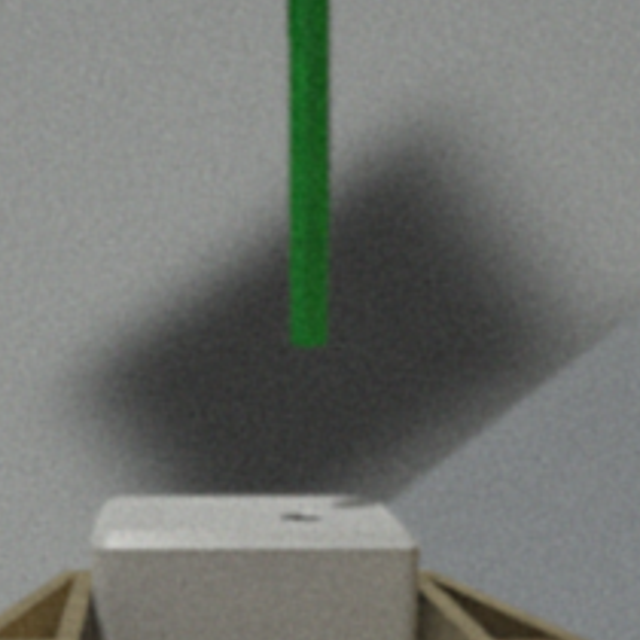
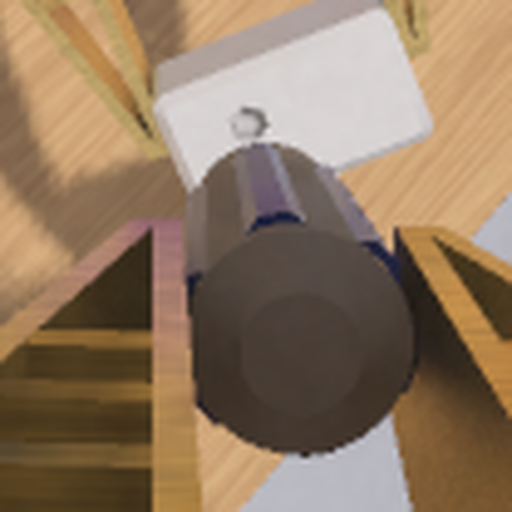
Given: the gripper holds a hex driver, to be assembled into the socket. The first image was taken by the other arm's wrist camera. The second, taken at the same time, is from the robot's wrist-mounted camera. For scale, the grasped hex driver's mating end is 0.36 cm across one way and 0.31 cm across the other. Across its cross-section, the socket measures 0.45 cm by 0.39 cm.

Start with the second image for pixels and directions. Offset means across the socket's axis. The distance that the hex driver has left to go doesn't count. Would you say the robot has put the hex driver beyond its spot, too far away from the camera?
No
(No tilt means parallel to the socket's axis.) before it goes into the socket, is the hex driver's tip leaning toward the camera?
no
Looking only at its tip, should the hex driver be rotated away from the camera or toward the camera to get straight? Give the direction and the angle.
Toward the camera, 13°
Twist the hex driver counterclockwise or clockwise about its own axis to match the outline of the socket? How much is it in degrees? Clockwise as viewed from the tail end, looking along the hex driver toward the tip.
Can't tell exactly from this view: probably between 9 degrees clockwise and 30 degrees counterclockwise. I'd look again from closer, or from another side.
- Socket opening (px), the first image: [303, 515]
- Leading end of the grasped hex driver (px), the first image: [309, 342]
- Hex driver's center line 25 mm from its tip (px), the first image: [309, 55]
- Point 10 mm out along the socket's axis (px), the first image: [305, 413]
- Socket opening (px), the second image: [249, 125]
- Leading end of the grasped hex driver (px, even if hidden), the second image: [252, 162]
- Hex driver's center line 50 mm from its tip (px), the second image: [270, 230]
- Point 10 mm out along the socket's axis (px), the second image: [253, 152]
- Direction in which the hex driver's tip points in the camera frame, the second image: [0.06, -0.04, 1.00]
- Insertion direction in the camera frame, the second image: [0.02, -0.26, 0.97]
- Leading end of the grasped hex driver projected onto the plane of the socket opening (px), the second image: [244, 117]
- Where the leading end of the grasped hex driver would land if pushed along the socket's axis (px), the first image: [305, 518]
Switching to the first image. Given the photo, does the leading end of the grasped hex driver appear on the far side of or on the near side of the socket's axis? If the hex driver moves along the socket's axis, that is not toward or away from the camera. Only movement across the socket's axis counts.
Near side
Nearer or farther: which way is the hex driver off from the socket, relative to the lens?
Nearer
